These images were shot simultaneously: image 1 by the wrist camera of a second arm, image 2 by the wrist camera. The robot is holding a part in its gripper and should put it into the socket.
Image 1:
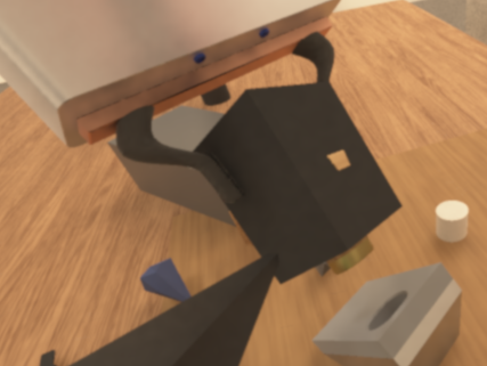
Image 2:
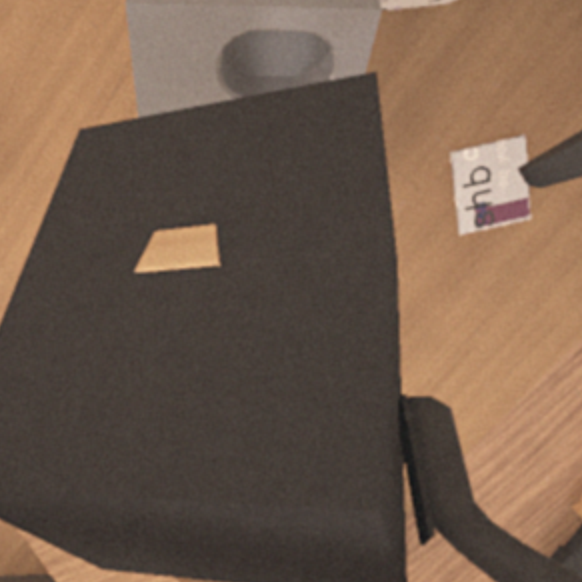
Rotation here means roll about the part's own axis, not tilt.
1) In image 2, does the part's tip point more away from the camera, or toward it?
away
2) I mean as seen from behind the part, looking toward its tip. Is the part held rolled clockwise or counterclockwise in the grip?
counterclockwise
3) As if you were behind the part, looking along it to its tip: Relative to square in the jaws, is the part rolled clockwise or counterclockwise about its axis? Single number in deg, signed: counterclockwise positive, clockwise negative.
+19.4
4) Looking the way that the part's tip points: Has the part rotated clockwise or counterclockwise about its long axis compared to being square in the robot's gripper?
counterclockwise
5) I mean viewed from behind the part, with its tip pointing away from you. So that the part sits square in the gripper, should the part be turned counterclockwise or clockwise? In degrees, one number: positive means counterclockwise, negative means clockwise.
-19.4
